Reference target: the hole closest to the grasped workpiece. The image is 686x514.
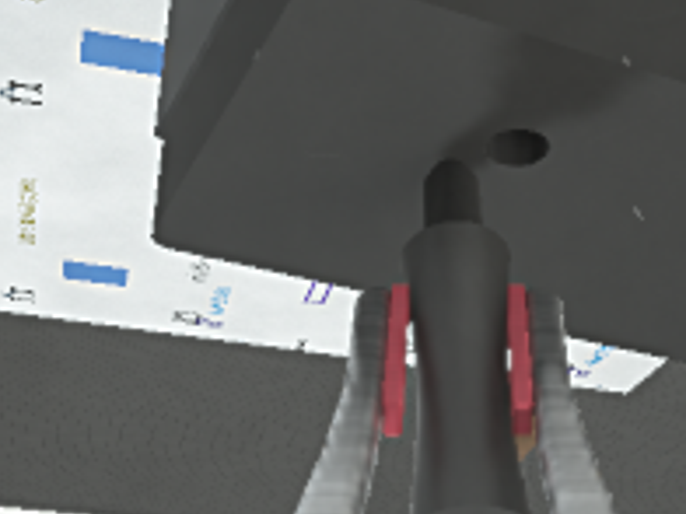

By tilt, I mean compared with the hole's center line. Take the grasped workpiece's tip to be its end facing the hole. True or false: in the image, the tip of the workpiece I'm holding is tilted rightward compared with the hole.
False
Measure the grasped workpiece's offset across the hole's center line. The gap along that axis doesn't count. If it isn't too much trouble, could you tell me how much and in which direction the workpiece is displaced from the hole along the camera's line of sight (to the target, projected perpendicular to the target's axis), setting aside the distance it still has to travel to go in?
3.7 mm away from the camera
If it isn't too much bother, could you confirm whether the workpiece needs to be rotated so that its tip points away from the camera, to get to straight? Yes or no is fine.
No
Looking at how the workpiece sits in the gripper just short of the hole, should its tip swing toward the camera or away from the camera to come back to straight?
Its tip should swing 13.4° toward the camera.
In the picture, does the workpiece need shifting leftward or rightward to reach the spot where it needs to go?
It needs shifting rightward.
